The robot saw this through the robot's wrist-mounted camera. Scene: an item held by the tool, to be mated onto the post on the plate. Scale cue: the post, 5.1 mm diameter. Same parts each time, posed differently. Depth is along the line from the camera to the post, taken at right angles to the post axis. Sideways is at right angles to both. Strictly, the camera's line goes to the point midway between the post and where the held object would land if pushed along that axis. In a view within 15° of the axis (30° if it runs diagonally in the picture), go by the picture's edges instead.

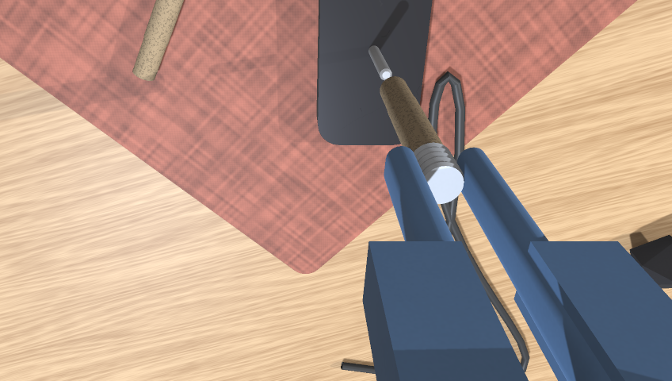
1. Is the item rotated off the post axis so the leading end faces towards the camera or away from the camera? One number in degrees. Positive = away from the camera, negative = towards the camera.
0
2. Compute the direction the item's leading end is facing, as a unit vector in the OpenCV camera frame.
[-0.08, -0.50, 0.86]

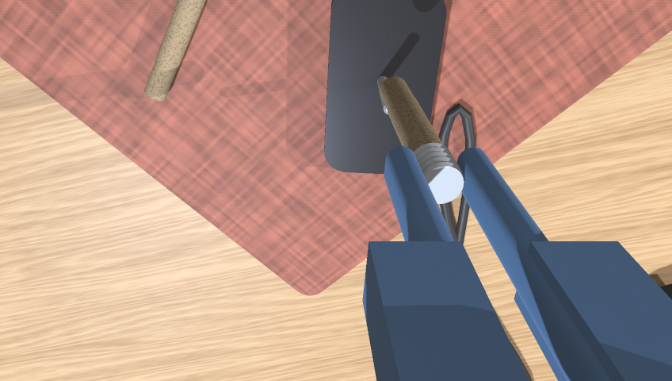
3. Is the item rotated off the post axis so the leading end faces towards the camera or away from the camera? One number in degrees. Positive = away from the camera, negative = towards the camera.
-2
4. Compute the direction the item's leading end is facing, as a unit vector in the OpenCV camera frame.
[-0.08, -0.50, 0.86]

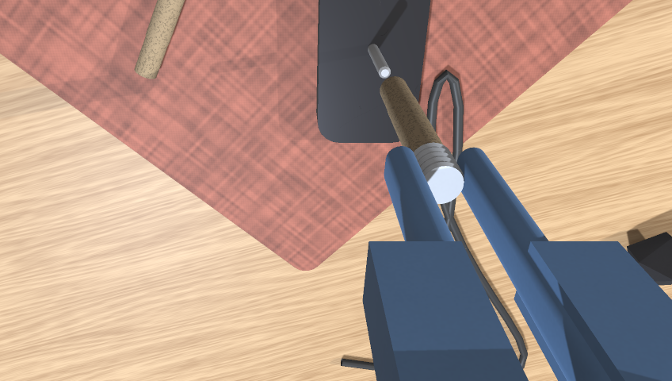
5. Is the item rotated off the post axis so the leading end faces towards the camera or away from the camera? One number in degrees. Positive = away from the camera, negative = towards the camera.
0
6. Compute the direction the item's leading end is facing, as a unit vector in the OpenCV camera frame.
[-0.08, -0.50, 0.86]

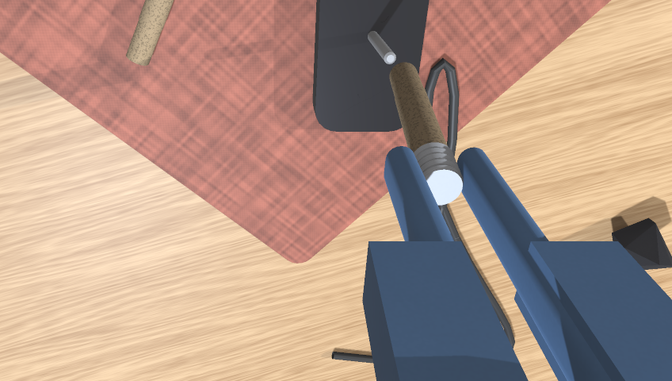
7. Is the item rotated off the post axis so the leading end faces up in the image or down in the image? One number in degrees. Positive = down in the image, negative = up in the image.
-5
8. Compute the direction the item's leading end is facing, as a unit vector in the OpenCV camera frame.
[-0.03, -0.57, 0.82]

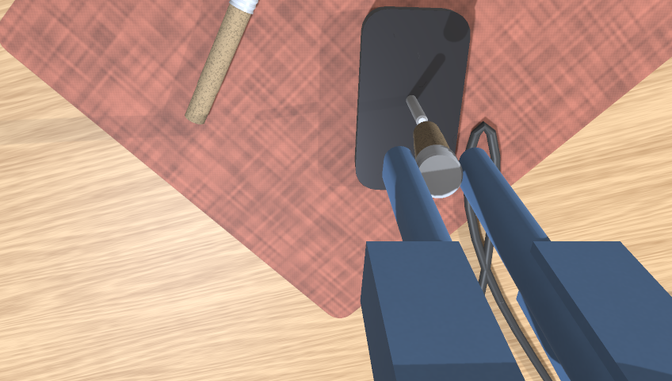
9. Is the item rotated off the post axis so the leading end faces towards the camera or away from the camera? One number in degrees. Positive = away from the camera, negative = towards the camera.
12
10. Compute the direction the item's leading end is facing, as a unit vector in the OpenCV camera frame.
[0.12, -0.25, 0.96]

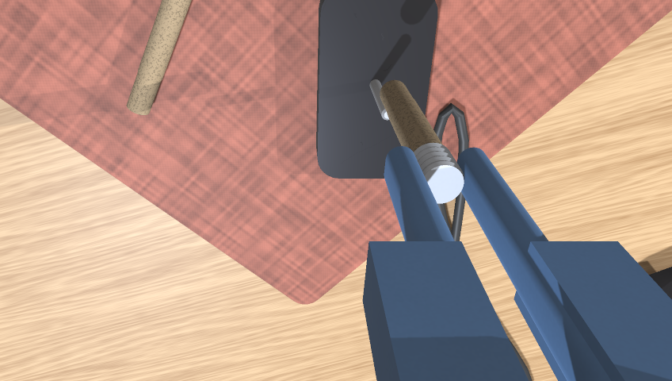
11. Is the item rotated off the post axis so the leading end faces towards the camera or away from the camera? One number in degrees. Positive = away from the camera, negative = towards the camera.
1
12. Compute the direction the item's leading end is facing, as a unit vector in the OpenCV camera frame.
[-0.08, -0.48, 0.87]

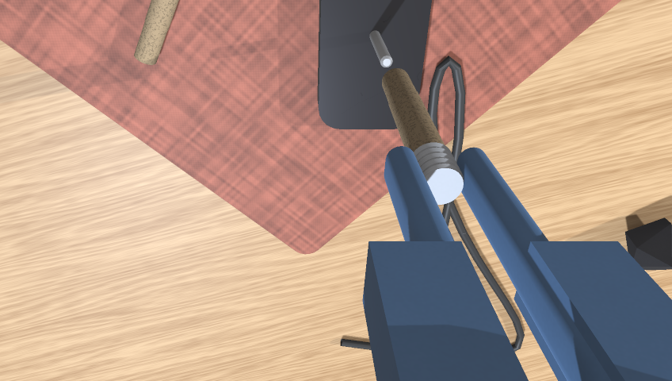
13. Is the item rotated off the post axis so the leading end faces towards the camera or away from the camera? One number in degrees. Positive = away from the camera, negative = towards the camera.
0
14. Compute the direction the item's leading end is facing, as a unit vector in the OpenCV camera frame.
[-0.07, -0.54, 0.84]

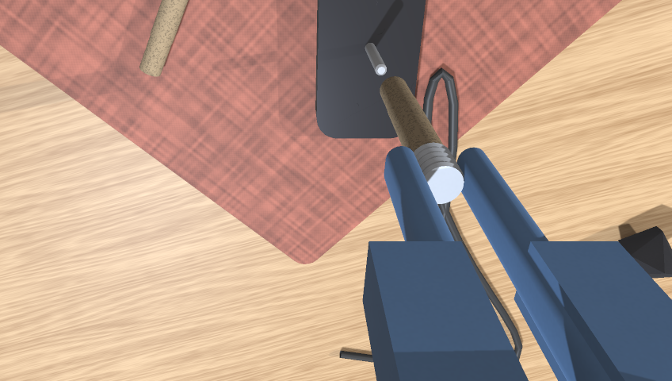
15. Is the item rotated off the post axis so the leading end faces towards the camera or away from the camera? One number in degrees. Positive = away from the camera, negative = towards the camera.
0
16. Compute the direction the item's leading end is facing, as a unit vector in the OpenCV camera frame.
[-0.08, -0.50, 0.86]
